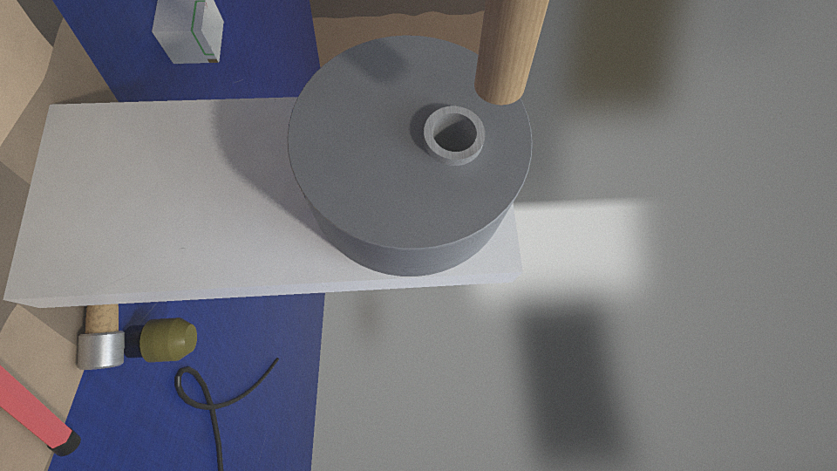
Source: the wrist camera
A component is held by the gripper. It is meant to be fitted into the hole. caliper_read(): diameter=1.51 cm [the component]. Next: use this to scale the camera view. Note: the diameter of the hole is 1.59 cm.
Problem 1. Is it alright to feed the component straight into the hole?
Not yet. Tilt the component's back end 4° right and 6° to the near side, pivoting on its tip. Shift the component 10.2 mm left and 3.0 mm to the near side. Then push it straight in.
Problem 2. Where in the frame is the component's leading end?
(499, 85)
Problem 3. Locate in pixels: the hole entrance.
(454, 132)
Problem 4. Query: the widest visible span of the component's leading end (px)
50 px
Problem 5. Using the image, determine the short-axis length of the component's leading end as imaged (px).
37 px
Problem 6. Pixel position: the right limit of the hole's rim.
(476, 137)
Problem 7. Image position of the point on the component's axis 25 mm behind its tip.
(514, 12)
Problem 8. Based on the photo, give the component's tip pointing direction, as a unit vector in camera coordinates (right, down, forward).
[0.01, 0.44, 0.90]
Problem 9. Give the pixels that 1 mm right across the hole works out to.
2.8
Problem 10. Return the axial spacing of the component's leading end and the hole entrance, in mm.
25.8 mm
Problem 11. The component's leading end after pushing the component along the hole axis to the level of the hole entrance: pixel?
(484, 132)
